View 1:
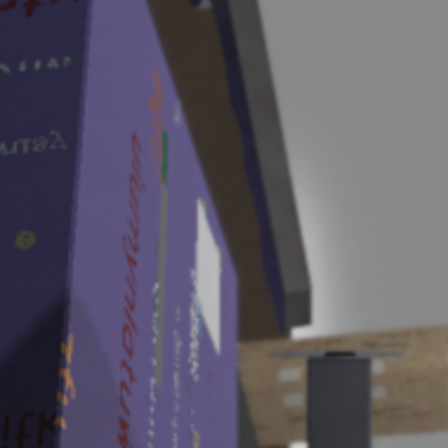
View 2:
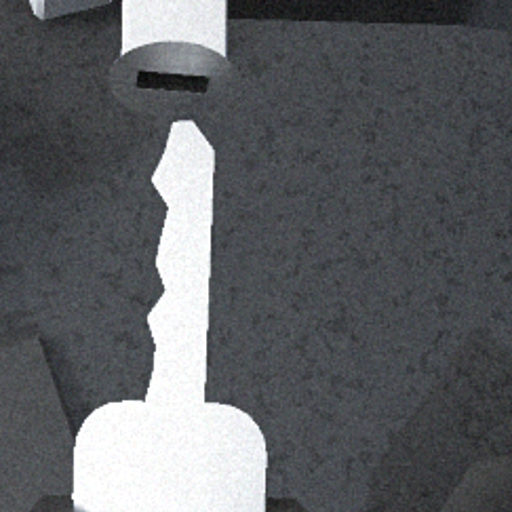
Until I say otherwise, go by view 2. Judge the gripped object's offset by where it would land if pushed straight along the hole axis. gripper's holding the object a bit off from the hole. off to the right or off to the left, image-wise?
to the right
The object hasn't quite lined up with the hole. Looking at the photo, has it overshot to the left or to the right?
It has overshot to the right.
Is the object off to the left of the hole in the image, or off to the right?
It's off to the right.
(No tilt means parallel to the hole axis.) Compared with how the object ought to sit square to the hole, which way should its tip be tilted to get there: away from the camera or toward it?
Away from the camera
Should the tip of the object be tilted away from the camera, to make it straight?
Yes
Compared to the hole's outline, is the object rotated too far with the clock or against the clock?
against
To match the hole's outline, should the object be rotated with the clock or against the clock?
with
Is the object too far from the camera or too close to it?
Too far from the camera, by 3.9 mm.
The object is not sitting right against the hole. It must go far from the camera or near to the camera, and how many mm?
Near to the camera, by 3.9 mm.
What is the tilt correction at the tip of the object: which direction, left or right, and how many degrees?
Left, 2°
